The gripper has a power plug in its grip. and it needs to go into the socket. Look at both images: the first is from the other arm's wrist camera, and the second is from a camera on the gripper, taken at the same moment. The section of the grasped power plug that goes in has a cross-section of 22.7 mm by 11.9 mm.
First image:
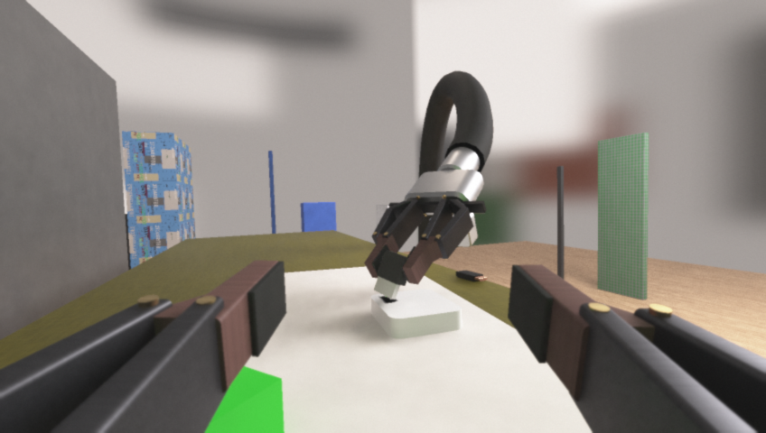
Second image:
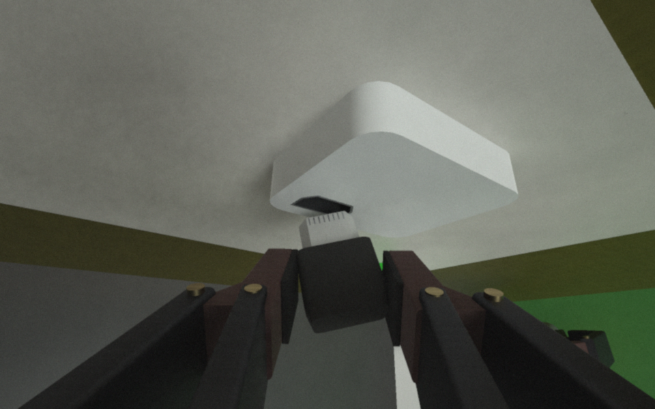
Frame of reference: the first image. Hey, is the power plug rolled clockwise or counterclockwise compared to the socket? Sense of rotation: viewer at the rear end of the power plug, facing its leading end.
Counterclockwise
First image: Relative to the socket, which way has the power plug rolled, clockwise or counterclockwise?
Counterclockwise
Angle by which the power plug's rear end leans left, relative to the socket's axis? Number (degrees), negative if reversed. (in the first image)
-21
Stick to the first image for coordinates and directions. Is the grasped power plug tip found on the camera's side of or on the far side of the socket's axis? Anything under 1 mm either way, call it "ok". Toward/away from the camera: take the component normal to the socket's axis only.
Camera's side
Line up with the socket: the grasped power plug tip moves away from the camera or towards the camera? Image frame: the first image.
Away
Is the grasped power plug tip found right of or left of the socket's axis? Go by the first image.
Left
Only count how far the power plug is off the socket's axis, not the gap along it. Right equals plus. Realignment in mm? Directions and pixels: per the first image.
3 mm
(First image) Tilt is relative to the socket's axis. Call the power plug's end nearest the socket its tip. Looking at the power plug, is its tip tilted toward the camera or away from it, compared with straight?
toward
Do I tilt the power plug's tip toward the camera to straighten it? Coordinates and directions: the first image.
No.
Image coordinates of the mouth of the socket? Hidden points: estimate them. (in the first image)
(388, 299)
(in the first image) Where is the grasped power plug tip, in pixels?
(385, 294)
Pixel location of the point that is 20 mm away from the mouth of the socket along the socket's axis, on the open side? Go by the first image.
(388, 279)
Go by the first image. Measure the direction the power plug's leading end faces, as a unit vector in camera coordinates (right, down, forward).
[-0.34, 0.94, -0.06]
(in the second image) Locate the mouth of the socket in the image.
(325, 206)
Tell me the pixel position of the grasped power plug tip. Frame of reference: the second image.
(325, 223)
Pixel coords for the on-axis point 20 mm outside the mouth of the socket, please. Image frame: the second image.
(324, 254)
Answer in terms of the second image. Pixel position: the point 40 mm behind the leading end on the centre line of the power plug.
(349, 315)
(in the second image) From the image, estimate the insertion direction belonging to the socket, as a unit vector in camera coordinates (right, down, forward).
[0.02, -0.92, 0.39]
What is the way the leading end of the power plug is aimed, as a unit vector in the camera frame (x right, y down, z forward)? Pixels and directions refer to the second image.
[-0.20, -0.74, 0.65]
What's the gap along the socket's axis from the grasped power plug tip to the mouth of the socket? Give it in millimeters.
5 mm
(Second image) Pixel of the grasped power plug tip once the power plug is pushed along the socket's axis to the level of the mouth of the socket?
(326, 210)
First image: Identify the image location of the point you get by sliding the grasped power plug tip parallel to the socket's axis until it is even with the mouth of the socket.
(385, 300)
